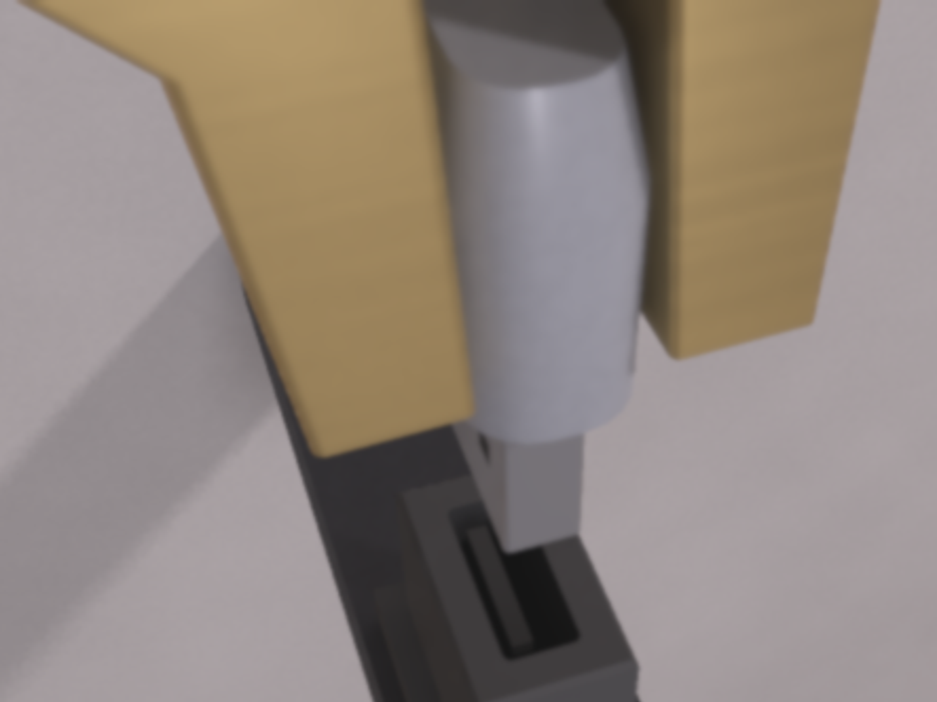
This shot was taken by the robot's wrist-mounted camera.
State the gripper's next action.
It's lined up and straight, so guide it straight in.
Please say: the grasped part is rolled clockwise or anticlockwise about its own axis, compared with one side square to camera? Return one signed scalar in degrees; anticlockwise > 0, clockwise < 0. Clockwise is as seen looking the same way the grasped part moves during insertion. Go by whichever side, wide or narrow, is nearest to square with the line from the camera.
+17
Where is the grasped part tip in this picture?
(510, 467)
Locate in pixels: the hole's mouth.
(512, 573)
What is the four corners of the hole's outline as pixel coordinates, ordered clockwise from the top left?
(445, 510), (518, 491), (583, 640), (505, 662)
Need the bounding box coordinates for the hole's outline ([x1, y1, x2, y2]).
[445, 491, 583, 662]
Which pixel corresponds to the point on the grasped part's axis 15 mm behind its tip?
(506, 271)
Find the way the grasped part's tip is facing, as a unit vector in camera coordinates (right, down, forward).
[-0.05, 0.63, 0.78]
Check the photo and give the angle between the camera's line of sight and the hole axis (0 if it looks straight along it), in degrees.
36
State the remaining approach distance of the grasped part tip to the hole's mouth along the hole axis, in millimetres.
10.3 mm
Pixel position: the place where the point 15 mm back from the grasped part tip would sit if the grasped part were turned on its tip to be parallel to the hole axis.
(506, 271)
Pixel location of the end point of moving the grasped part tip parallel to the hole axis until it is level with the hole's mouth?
(512, 573)
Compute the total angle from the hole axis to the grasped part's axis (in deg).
0
